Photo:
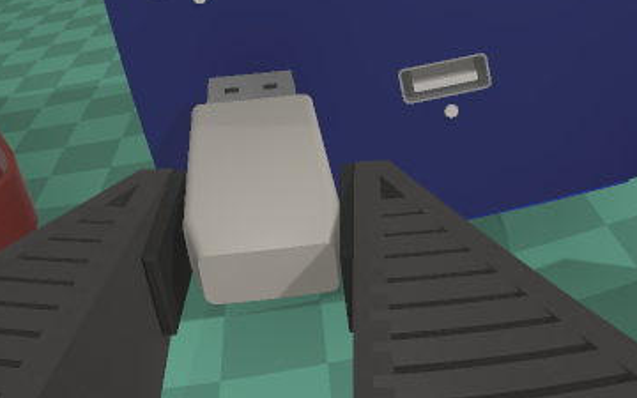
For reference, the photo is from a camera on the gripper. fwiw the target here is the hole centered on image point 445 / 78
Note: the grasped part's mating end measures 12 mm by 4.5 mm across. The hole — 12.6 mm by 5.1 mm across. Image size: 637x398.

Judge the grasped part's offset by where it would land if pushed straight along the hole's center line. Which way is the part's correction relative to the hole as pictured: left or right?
Right
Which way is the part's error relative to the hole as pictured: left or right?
Left
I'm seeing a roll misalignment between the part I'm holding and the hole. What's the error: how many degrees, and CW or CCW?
8° CW
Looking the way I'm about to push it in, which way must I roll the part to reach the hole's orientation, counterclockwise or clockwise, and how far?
Counterclockwise, 8°.
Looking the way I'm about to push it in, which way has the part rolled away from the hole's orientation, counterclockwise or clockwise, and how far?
Clockwise, 8°.
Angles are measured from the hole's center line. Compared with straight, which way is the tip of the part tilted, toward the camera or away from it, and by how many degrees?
Away from the camera, 2°
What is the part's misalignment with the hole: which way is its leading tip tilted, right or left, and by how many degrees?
Left, 9 degrees
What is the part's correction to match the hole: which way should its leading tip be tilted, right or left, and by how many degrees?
Right, 9 degrees
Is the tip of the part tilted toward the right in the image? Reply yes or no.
no
